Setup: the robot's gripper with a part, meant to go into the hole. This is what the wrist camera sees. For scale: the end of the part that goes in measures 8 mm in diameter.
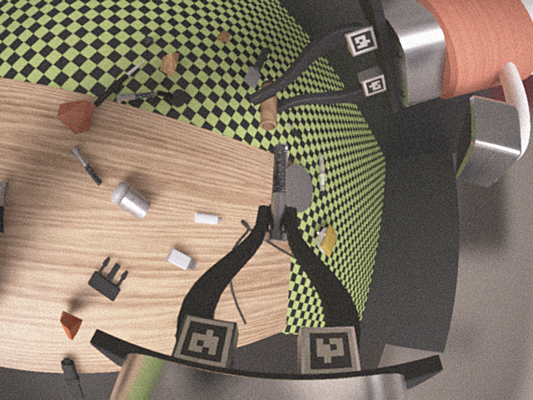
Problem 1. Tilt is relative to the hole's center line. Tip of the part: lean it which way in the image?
Left
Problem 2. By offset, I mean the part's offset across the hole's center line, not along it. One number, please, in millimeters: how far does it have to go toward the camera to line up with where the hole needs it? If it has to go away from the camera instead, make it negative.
-8.3 mm
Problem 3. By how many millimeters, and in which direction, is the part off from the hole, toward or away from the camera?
8.3 mm toward the camera
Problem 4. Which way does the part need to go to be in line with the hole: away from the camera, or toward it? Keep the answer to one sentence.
It needs to go away from the camera.
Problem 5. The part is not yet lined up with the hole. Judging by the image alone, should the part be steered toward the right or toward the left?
Toward the left
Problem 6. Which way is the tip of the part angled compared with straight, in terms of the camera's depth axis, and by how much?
Toward the camera, 6°
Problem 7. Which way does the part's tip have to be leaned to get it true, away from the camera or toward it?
Away
